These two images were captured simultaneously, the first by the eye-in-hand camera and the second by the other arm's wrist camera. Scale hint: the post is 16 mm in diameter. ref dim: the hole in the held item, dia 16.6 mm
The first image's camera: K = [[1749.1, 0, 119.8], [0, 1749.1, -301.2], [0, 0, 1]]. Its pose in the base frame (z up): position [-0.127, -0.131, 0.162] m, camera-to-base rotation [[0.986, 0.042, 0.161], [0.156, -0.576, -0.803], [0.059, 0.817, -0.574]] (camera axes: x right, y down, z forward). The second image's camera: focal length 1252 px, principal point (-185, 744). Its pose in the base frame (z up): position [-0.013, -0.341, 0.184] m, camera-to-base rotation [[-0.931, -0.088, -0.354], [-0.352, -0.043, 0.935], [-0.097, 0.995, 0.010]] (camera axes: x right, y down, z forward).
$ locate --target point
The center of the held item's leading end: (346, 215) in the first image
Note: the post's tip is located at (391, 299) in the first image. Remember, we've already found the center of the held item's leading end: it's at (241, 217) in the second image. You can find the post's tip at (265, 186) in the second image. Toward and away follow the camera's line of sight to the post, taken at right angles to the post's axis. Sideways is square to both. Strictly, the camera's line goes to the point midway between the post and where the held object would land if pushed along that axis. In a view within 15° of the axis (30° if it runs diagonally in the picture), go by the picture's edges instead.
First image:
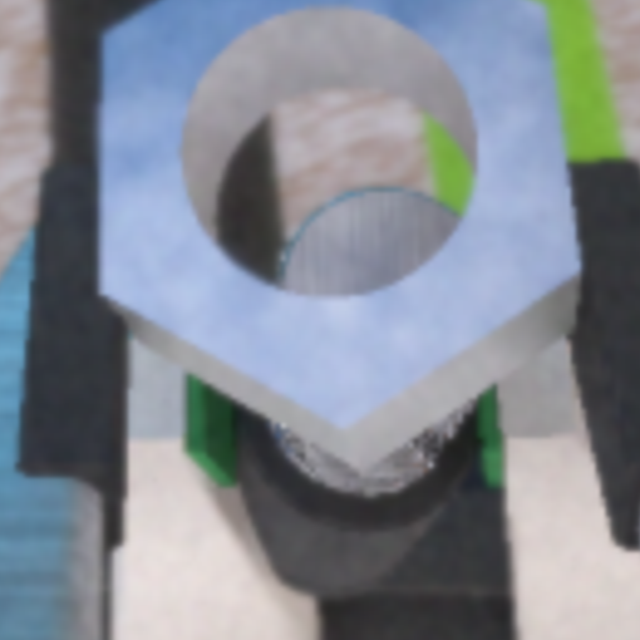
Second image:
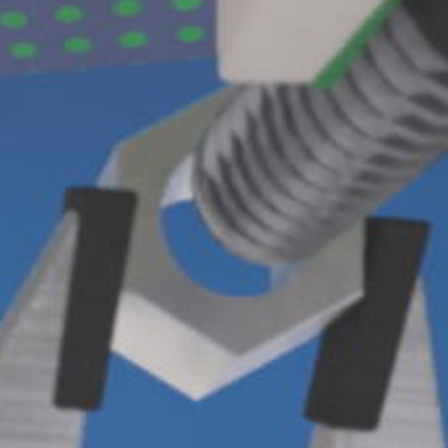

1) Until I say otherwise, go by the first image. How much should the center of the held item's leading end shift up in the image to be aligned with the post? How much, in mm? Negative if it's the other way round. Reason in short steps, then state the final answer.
Leading end at (346, 215), post at (391, 299)
Gap along the axis ≈ 11.3 mm
Pushed straight on, it lands at (336, 261)
Its miss has a component of 38.4 px up in the image
Scale that way ≈ 15.3 px/mm
Offset = 38.4 / 15.3 = 2.5 mm
=> -2.5

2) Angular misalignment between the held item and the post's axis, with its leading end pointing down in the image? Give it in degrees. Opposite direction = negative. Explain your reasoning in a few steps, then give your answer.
Leading end at (346, 215)
10 mm back along its center line: (332, 165)
If it were straight, that would be at (357, 167)
The difference has a component of 2.6 px up in the image
At about 17.32 px/mm, that's 2.6 / 17.32 = 0.2 mm
Its back end leans asin(0.2 / 10) = 1° that way, so its leading end points down in the image
=> 1

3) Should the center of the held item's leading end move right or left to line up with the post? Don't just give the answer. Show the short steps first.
Leading end at (346, 215), post at (391, 299)
Gap along the axis ≈ 11.3 mm
Pushed straight on, it lands at (336, 261)
Its miss has a component of 52.5 px left
Scale that way ≈ 14.95 px/mm
Offset = 52.5 / 14.95 = 3.5 mm
=> right

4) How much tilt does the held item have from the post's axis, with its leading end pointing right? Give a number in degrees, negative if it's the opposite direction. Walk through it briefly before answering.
Leading end at (346, 215)
10 mm back along its center line: (332, 165)
If it were straight, that would be at (357, 167)
The difference has a component of 24.5 px left
At about 17.51 px/mm, that's 24.5 / 17.51 = 1.4 mm
Its back end leans asin(1.4 / 10) = 8° that way, so its leading end points right
=> 8
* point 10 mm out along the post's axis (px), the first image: (405, 261)
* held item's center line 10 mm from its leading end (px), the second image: (209, 257)
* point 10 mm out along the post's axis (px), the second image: (215, 232)
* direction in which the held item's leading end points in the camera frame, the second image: [0.02, -0.02, -1.00]
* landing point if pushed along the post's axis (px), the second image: (301, 163)
